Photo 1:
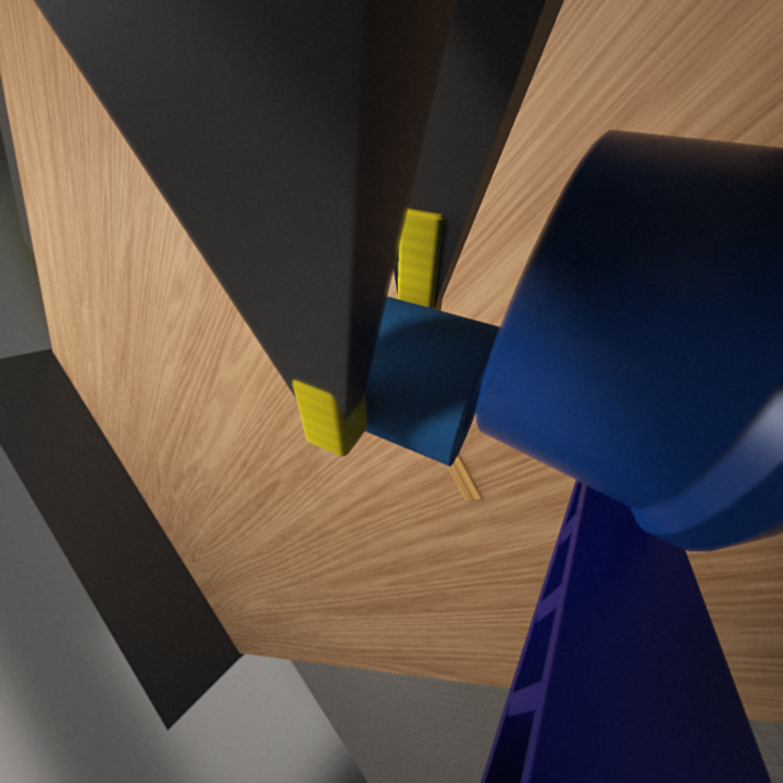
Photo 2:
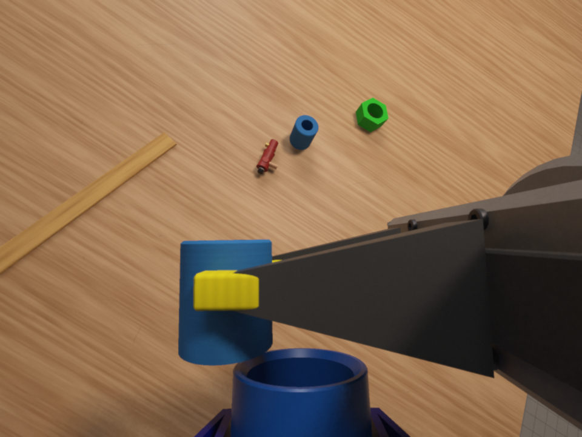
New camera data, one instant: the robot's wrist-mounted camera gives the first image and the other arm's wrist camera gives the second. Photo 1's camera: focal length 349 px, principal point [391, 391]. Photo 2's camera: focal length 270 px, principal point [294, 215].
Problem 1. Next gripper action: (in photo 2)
Tilt the held bushing's rear end 8° away from the camera, pivoting on its leading end. Move the held bushing 20 mm right and 3 mm toward the camera. Then push it straight in.
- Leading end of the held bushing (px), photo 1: [475, 398]
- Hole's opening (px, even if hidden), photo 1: [541, 304]
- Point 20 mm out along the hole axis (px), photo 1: [407, 261]
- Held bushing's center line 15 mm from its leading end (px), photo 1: [396, 371]
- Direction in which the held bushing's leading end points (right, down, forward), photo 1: [0.89, 0.33, -0.31]
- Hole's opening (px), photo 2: [300, 363]
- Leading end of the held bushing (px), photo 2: [227, 344]
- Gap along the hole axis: 5 mm
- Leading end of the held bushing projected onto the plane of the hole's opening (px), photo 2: [226, 364]
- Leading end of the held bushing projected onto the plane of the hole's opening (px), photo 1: [503, 410]
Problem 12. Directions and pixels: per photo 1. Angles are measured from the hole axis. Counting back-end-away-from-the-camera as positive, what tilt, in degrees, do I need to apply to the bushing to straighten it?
7 degrees
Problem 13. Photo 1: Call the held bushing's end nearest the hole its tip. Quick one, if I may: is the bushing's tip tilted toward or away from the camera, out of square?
Away
